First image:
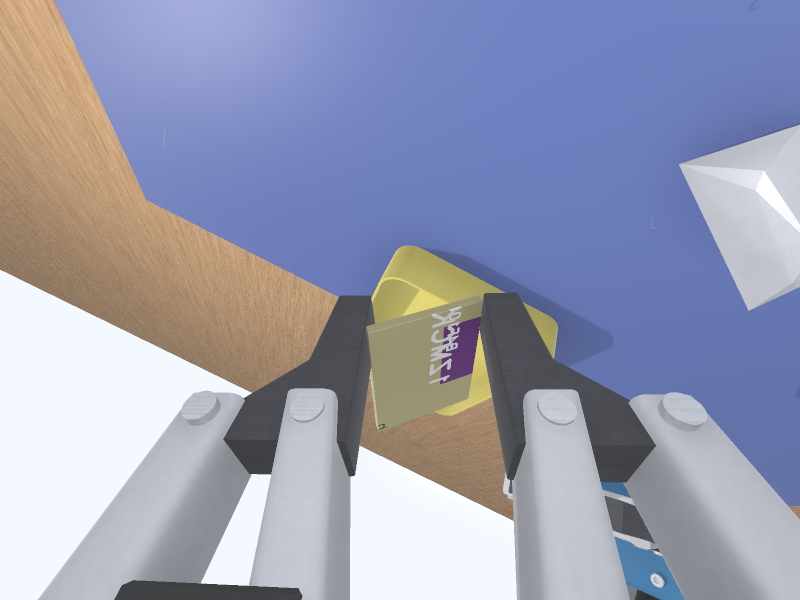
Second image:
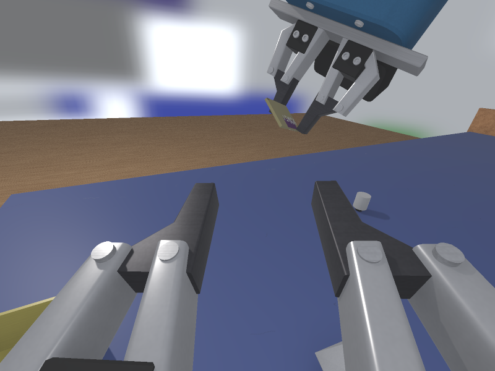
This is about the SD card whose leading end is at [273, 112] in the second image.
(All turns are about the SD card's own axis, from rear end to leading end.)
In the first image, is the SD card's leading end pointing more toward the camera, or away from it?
away
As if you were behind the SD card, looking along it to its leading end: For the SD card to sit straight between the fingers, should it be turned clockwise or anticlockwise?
clockwise
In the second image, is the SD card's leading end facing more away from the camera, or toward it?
toward
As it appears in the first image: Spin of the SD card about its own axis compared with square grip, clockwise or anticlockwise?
anticlockwise
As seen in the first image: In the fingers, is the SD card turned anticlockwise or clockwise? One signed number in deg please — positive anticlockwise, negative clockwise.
25
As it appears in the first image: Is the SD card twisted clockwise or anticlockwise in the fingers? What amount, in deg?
anticlockwise, 25 degrees
